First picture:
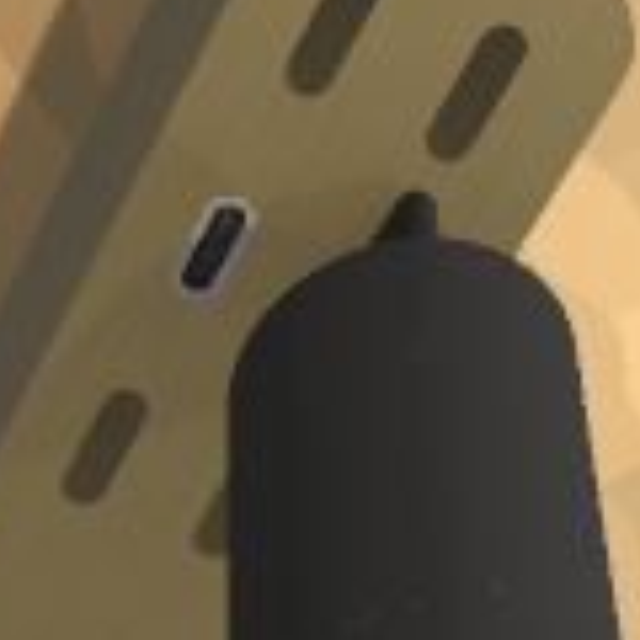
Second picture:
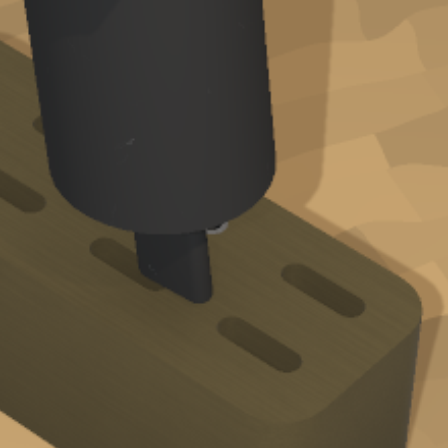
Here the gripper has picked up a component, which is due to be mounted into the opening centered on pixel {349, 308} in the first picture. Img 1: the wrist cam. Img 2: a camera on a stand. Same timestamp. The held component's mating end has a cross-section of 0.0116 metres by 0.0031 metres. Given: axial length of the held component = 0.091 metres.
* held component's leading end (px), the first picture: x=389, y=242
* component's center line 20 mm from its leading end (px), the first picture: x=401, y=393
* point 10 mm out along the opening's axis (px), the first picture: x=357, y=368
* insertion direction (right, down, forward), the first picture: [-0.04, -0.61, 0.79]
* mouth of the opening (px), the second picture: x=129, y=263
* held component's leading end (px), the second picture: x=175, y=282
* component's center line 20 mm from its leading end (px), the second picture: x=161, y=161
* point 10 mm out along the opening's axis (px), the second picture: x=131, y=207
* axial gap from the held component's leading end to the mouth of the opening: 1 mm
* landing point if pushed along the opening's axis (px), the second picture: x=175, y=290
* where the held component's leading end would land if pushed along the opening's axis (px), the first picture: x=388, y=235

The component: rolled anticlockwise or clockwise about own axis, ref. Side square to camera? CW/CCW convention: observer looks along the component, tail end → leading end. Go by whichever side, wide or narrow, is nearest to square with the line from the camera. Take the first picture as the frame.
clockwise

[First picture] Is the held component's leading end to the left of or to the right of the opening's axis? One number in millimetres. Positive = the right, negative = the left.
+4

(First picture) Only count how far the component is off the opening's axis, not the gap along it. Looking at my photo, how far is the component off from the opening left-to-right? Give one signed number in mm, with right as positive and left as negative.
+4 mm

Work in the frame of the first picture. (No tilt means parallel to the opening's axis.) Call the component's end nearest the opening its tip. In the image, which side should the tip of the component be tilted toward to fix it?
Left

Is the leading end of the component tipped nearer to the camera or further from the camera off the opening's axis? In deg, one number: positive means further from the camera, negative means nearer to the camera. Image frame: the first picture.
-7

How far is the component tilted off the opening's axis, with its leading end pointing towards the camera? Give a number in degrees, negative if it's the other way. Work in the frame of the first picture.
+7

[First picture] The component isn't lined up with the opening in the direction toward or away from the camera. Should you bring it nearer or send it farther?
Farther

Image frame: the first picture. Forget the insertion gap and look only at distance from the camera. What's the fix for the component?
Move it away from the camera.
